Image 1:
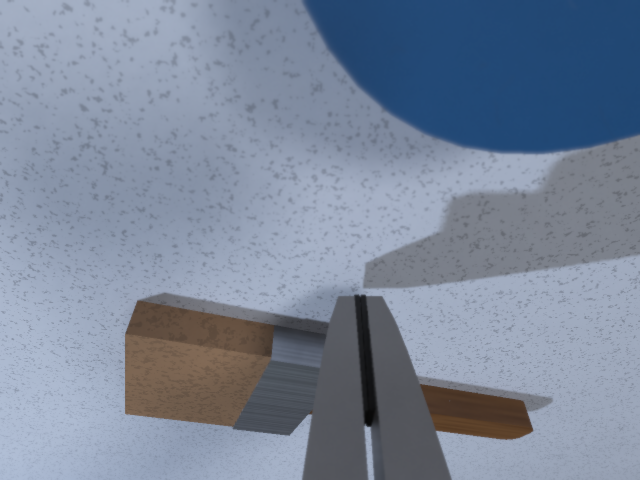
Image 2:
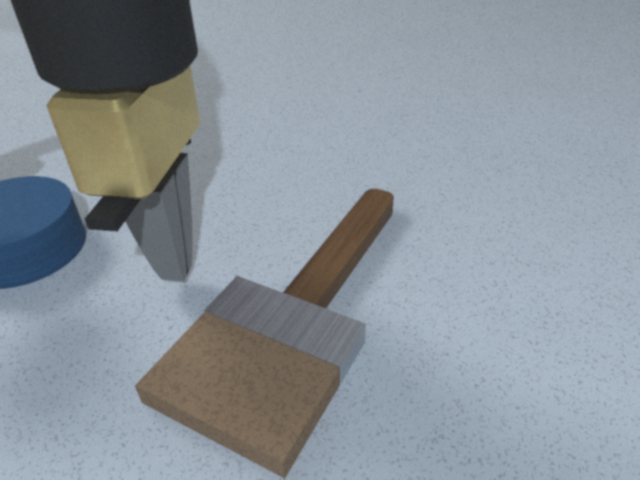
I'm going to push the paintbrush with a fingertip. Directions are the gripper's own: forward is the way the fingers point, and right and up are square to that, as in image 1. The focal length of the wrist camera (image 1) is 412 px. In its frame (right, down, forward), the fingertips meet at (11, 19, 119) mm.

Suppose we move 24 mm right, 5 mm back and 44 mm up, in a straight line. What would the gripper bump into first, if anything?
Nothing

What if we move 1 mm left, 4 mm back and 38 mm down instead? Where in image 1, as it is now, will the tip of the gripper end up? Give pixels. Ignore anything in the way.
(348, 375)
